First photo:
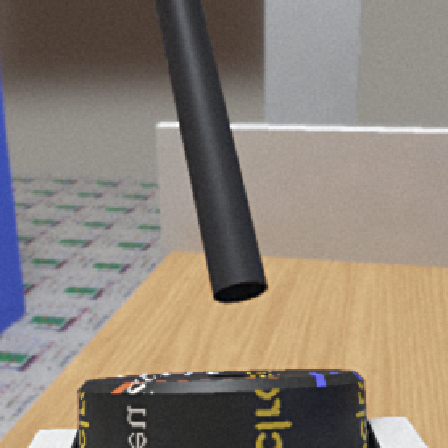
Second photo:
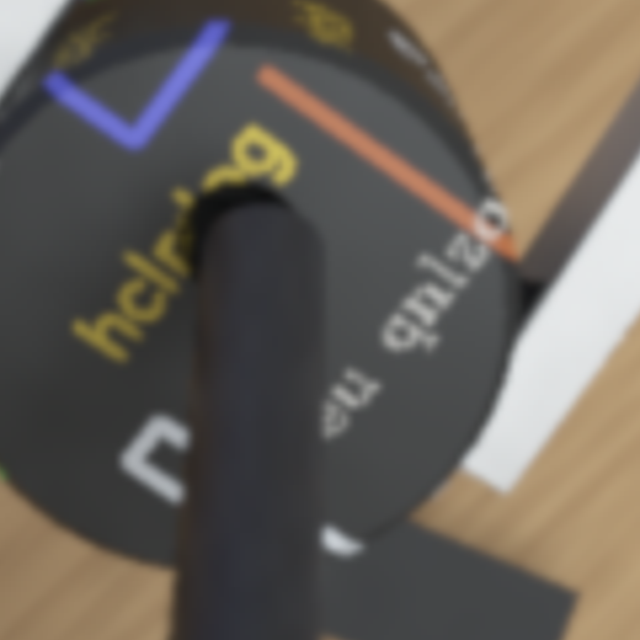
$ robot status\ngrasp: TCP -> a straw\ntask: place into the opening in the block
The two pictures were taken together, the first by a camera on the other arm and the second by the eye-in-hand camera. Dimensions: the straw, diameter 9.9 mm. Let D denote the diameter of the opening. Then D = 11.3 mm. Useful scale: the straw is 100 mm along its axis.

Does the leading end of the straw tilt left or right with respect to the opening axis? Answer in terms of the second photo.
right
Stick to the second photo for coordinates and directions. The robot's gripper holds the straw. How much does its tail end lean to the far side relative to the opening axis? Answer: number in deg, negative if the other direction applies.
18
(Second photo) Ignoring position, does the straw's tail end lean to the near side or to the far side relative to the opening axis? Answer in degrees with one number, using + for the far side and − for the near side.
18
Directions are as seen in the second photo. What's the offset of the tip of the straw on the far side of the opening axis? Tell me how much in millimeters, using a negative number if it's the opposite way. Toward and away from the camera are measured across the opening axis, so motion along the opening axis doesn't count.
-3.6
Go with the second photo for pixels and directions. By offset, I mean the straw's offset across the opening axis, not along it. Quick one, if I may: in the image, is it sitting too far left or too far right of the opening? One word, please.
right
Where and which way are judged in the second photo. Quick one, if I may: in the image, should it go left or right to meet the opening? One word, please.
left
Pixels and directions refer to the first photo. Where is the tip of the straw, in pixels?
(240, 292)
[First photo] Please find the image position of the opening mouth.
(239, 375)
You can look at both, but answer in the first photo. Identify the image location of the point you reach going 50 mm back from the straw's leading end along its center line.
(192, 67)
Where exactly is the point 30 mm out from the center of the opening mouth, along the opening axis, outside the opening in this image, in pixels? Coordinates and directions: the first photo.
(233, 211)
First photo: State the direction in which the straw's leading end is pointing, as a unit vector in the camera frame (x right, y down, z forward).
[0.19, 0.90, -0.40]
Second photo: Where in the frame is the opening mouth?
(239, 240)
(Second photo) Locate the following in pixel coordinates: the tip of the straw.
(264, 254)
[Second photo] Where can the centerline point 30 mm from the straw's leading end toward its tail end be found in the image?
(250, 526)
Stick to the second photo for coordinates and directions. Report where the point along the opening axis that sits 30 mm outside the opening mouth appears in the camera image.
(240, 371)
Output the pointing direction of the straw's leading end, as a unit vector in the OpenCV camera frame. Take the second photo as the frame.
[0.08, -0.59, 0.80]
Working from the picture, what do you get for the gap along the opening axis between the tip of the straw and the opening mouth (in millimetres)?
14.6 mm
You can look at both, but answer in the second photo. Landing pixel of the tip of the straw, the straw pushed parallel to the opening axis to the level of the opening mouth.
(262, 200)
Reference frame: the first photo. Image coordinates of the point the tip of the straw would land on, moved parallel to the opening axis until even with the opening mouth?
(243, 376)
